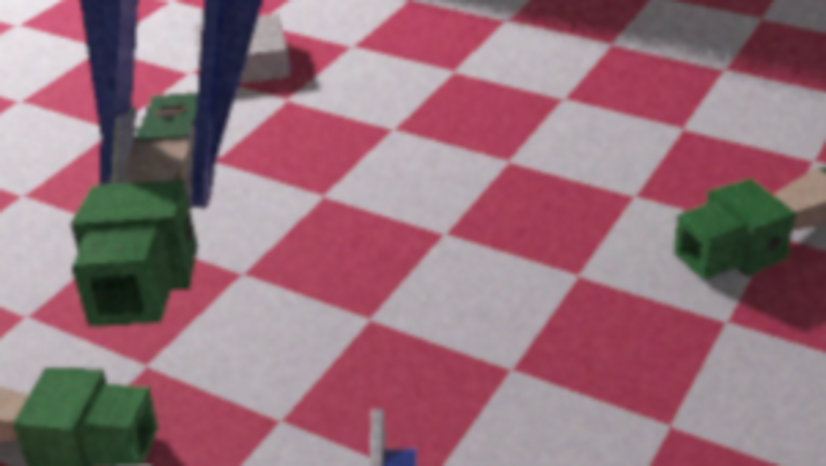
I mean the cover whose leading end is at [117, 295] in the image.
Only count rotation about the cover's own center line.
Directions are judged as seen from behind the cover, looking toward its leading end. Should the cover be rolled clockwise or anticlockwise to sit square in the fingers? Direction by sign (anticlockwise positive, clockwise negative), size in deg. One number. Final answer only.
11
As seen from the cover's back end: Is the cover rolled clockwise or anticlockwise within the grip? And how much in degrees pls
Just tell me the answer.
clockwise, 11 degrees
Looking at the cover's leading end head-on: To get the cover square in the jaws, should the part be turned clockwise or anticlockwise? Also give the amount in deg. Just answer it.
clockwise, 11 degrees
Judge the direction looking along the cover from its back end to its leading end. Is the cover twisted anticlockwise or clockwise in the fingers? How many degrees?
clockwise, 11 degrees
